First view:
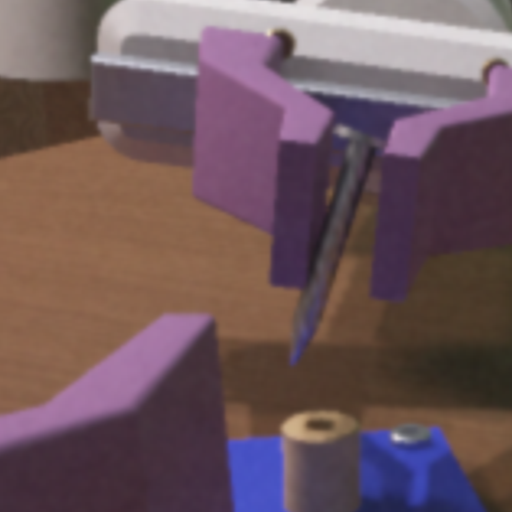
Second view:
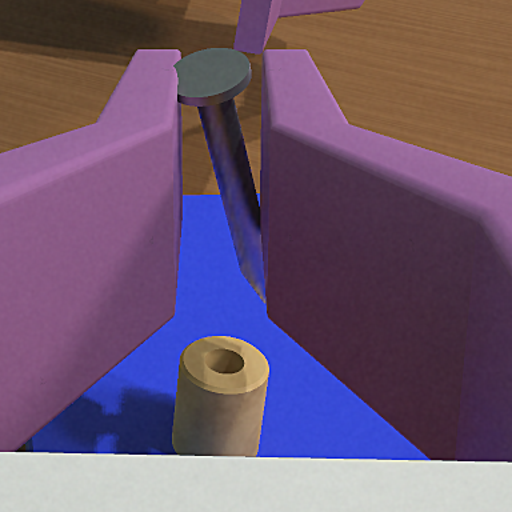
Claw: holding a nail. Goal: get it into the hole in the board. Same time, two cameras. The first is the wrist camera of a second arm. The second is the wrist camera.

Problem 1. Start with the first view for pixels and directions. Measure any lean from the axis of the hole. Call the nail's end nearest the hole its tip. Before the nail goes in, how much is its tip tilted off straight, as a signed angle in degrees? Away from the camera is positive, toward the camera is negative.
-10°
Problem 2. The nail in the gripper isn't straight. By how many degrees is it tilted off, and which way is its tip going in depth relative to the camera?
10°, tip toward the camera
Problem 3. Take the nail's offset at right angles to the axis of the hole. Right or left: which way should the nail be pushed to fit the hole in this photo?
It should be pushed to the right.
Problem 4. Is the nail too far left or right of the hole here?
left
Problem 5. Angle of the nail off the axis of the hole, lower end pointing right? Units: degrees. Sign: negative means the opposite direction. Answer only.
-18
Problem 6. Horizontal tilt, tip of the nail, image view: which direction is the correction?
Right
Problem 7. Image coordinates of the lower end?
[292, 364]
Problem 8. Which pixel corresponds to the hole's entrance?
[321, 424]
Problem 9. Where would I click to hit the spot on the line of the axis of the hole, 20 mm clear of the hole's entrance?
[320, 271]
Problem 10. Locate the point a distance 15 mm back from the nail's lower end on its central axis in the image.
[329, 250]
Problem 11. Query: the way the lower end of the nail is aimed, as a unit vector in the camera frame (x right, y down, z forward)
[-0.32, 0.94, 0.10]
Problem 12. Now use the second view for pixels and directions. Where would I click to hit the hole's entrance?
[224, 361]
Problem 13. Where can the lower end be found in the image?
[265, 301]
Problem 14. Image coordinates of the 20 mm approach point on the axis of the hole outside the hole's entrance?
[243, 199]
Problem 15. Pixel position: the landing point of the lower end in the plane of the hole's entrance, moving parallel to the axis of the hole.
[257, 362]
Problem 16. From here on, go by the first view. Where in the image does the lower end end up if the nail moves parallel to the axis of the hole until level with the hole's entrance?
[293, 424]
